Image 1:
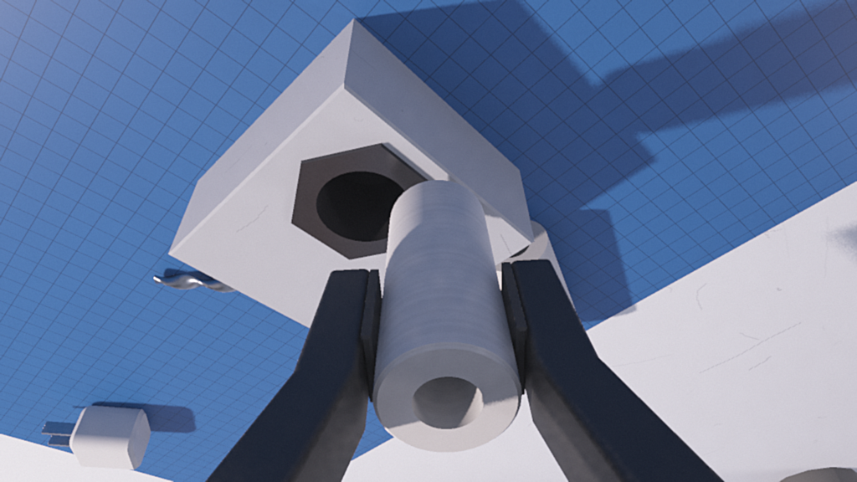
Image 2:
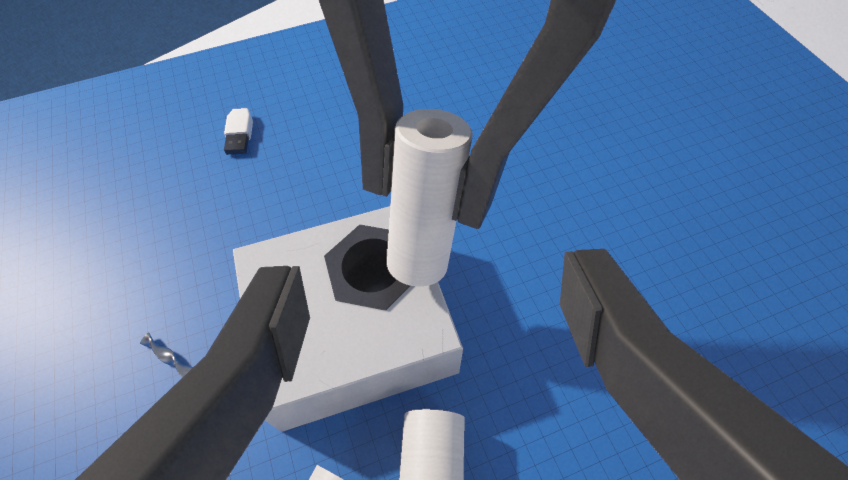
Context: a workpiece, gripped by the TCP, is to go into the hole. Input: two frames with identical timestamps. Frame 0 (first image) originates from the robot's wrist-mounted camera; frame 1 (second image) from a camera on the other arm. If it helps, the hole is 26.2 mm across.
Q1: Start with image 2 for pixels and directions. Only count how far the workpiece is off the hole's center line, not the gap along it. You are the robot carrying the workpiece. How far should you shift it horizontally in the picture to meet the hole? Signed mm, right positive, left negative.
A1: -18.8 mm
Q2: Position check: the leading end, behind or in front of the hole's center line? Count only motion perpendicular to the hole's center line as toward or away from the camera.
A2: In front
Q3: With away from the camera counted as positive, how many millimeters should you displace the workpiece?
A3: 8.1 mm
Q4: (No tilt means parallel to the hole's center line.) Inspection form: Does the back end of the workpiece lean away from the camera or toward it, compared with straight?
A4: The back end leans 13° away from the camera.
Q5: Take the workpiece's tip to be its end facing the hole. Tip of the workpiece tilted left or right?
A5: Left
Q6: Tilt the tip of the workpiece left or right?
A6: Right
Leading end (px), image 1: x=437, y=223
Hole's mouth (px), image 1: x=363, y=208
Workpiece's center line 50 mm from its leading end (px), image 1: x=444, y=349
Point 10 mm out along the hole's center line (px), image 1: x=361, y=233
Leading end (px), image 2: x=417, y=263
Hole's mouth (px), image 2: x=371, y=264
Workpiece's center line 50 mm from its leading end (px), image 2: x=430, y=162
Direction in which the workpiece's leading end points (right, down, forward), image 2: [-0.09, 0.71, 0.70]
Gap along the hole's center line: 1.09 cm
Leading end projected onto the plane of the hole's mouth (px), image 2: x=417, y=275
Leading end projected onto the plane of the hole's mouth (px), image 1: x=436, y=196
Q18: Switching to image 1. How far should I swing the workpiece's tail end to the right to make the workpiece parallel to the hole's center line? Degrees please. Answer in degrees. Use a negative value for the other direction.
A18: 1
